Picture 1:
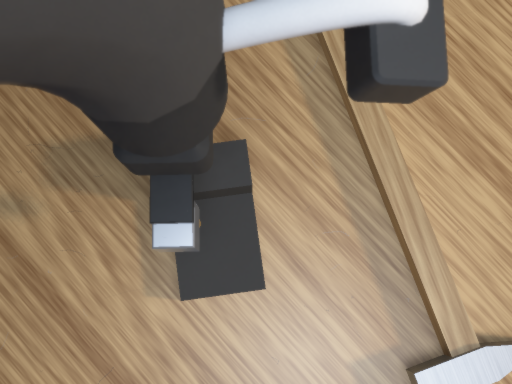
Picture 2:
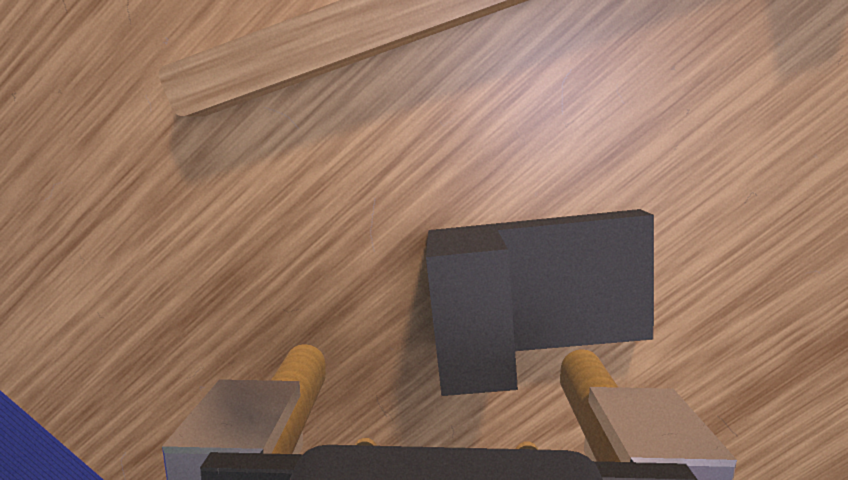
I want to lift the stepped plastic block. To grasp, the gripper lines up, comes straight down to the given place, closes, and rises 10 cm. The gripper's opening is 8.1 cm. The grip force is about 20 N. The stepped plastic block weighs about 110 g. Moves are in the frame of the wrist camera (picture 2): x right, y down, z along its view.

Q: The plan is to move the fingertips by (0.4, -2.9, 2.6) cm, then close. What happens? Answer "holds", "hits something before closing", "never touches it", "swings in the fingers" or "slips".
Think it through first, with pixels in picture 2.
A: Open fingertips: (349, 277) and (550, 280)
Their height above the table: 2.5 cm
Way in: clear.
The fingers overlap it by 2.0 cm from their tips.
Width at the pads: 2.9 cm
Once gripped, the pads press on it about 10° from head-on.
Weight: about 110 g
Center of mass: (512, 294), 2.2 cm horizontally from the middle of where it's gripped
The pads can hold that.
Answer: holds
